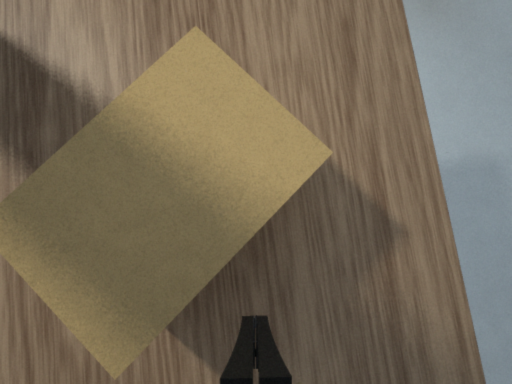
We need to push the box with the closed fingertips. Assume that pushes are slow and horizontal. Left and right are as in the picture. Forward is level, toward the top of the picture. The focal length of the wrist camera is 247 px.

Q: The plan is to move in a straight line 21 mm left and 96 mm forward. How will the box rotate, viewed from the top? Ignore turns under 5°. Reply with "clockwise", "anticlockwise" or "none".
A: anticlockwise
